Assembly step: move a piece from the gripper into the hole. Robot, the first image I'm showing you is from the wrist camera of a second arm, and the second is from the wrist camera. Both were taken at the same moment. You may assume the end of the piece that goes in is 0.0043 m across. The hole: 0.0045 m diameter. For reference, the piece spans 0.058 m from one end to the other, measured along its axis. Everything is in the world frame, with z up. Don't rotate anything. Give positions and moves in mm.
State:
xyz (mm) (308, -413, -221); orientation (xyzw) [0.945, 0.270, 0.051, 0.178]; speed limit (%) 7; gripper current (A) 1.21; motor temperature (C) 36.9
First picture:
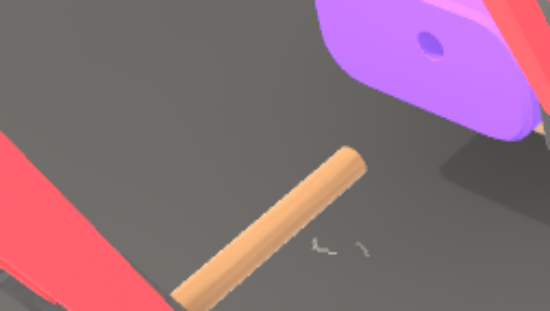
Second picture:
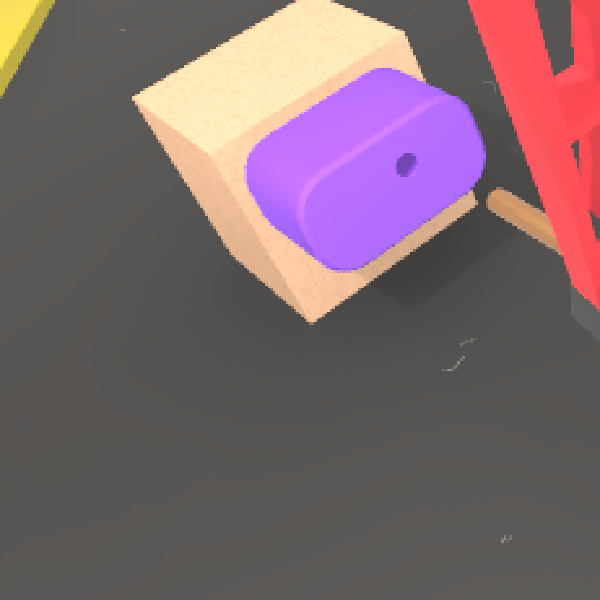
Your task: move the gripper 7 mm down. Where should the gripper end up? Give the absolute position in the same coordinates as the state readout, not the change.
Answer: (308, -413, -228)
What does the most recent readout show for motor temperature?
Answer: 36.9 C
